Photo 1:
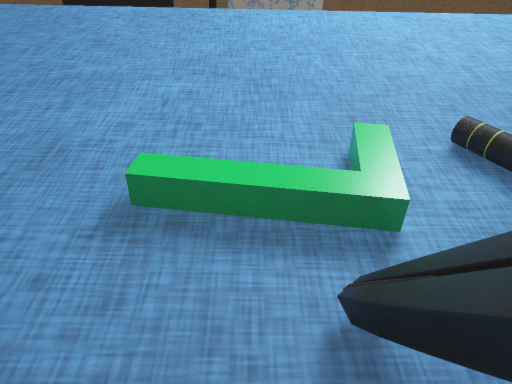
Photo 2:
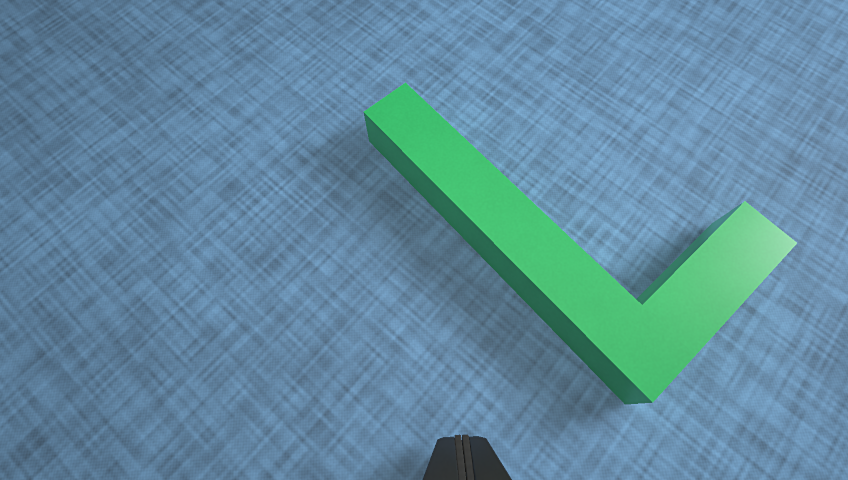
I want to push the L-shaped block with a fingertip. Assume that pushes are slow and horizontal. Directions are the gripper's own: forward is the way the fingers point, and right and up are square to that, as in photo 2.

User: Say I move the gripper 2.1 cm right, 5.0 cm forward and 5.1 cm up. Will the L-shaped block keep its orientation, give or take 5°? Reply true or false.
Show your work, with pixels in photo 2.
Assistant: The push goes from [460, 447] to [516, 200].
In photo 2, it goes mostly up.
The center of mass is at [563, 246]. Projected to the push's height, it's at [559, 250].
The push's line passes left of the center of mass.
Pushing up, left of the center of mass, turns it clockwise.
Answer: false
